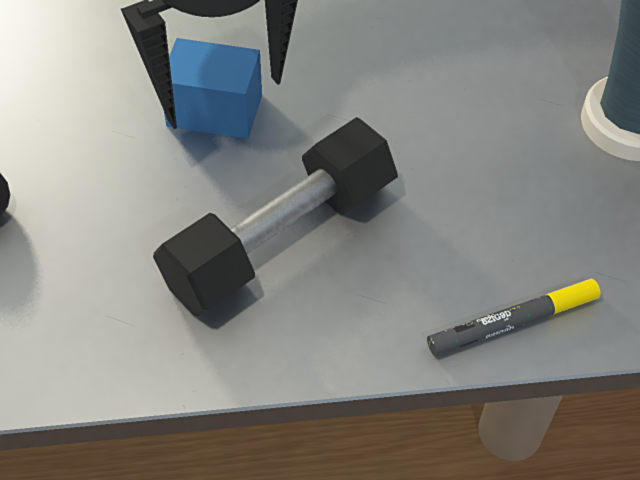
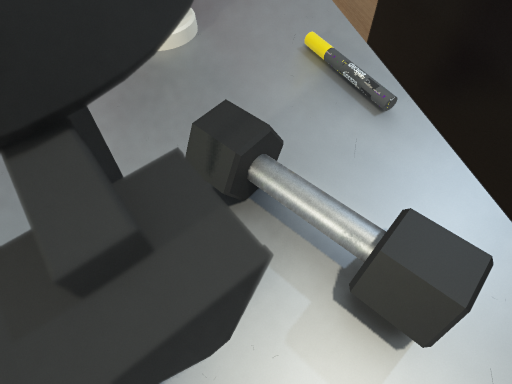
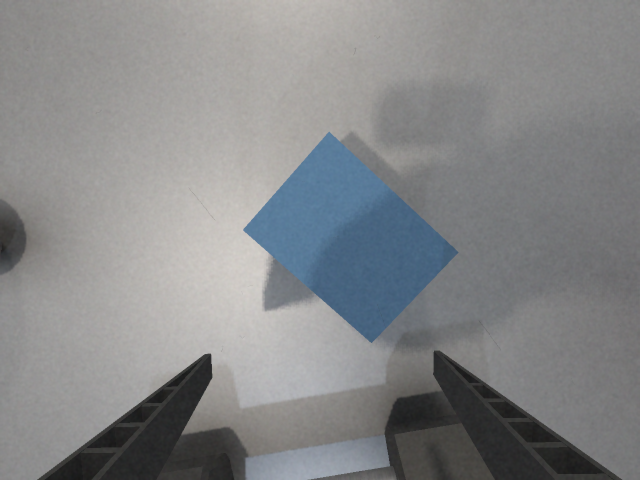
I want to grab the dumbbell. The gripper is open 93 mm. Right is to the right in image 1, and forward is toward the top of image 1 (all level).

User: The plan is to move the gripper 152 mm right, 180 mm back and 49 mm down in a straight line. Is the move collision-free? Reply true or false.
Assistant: false
